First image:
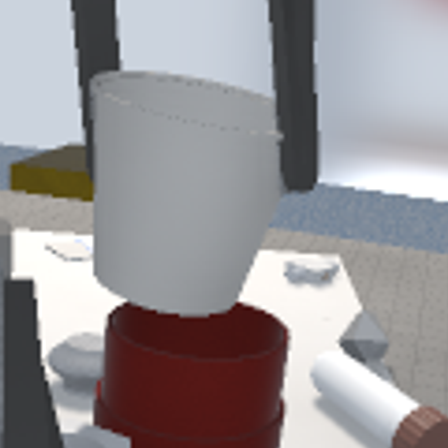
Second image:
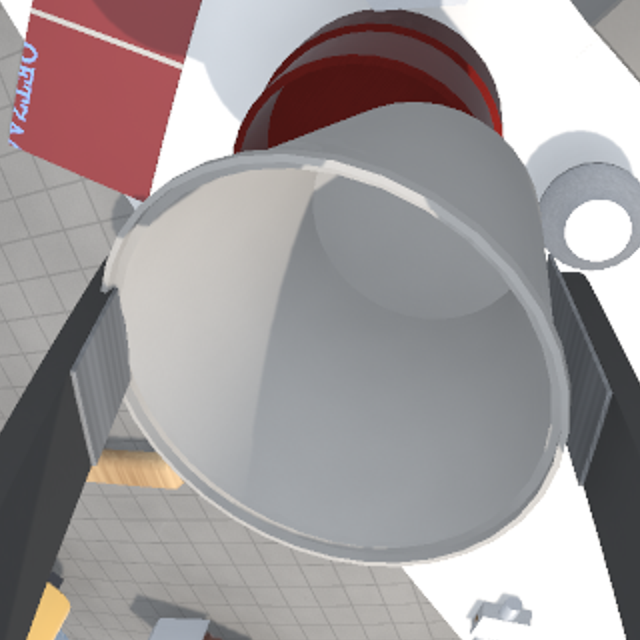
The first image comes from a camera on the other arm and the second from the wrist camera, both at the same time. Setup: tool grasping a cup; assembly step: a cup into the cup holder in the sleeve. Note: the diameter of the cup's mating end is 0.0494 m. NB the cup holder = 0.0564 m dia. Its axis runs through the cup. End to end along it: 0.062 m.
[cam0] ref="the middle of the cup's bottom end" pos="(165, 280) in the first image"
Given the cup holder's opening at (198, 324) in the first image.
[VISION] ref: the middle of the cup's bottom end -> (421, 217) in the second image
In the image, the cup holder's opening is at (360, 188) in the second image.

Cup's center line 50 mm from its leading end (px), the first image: (196, 134)
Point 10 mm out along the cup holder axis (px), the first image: (201, 295)
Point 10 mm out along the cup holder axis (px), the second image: (352, 206)
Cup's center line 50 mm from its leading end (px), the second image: (339, 351)
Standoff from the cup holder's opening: 11.3 mm
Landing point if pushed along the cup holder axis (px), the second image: (425, 196)
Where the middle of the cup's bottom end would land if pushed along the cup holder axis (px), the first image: (163, 312)
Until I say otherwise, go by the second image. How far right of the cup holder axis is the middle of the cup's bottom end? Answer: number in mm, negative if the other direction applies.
14.4
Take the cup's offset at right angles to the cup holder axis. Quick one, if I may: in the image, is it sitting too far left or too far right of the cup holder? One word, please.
right
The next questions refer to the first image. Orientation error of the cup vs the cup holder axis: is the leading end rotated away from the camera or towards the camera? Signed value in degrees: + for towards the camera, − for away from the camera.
-5
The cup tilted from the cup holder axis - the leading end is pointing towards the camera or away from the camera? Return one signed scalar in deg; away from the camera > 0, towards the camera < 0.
5
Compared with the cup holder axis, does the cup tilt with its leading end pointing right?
No
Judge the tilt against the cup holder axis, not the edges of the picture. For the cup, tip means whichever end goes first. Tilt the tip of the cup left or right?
Right
